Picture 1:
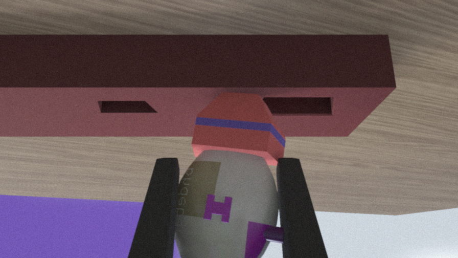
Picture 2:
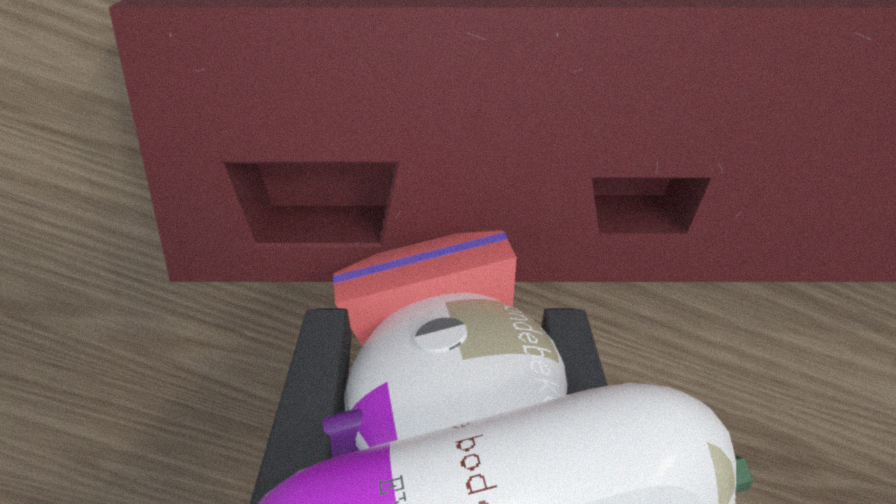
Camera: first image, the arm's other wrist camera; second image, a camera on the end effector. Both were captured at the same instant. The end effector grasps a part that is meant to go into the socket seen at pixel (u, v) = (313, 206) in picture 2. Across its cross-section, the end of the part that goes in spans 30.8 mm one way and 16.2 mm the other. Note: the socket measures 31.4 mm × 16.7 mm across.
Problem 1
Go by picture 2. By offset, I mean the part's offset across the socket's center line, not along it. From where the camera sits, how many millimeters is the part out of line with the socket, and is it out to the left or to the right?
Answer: 22.0 mm, to the right
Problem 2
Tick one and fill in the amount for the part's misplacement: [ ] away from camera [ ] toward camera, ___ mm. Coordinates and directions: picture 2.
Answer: Away from camera, 6.7 mm
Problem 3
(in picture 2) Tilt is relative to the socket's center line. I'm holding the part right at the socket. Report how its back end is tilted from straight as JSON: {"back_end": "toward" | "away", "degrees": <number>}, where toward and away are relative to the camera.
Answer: {"back_end": "toward", "degrees": 3}
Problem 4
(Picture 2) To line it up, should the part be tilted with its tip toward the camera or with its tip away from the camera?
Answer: Tilt it 3° with its tip toward the camera.
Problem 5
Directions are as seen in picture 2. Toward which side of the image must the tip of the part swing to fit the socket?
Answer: Right
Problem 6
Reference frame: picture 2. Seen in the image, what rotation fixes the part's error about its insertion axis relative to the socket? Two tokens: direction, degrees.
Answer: clockwise 11
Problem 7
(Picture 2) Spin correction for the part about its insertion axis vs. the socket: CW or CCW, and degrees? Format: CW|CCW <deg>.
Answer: CW 11
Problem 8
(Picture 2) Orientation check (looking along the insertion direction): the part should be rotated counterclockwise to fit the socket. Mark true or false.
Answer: False
